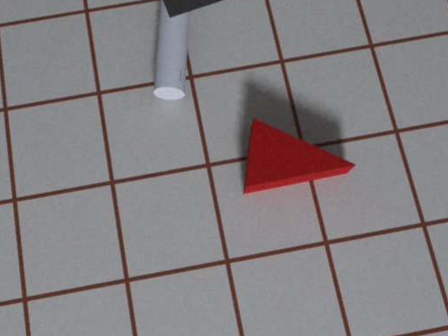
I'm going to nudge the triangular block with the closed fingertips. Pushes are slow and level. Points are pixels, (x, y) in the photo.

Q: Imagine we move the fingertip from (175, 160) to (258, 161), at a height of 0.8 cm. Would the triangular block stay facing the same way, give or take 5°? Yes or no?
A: Yes
